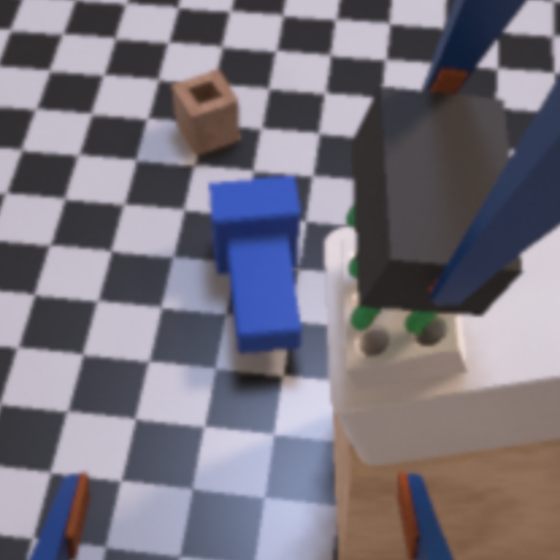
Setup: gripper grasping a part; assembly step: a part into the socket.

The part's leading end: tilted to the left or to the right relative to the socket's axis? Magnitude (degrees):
25 degrees left
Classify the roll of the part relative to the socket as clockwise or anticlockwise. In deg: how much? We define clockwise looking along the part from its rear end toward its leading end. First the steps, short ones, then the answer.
Across its leading end, its midline runs from (350, 268) to (418, 274)
Matched to the socket, that would run from (350, 268) to (418, 274)
So it's rolled about 0°
Answer: 0 degrees
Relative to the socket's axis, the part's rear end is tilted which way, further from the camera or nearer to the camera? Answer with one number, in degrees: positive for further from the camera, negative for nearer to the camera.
-20
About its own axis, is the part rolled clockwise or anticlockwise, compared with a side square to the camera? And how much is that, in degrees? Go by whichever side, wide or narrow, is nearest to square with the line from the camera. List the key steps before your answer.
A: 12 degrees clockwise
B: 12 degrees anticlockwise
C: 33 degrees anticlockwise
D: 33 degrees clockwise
Across its leading end, its midline runs from (350, 268) to (418, 274)
Square to the camera, that would run from (355, 251) to (414, 291)
So it's rolled about 33° anticlockwise
Answer: C
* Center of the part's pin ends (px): (384, 271)
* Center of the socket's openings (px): (396, 291)
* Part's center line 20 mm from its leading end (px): (414, 228)
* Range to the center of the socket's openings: 25.1 cm
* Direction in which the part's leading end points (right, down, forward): [-0.19, 0.38, 0.90]
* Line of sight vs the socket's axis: 38 degrees
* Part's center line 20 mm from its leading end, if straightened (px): (362, 213)
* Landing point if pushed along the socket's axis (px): (392, 292)
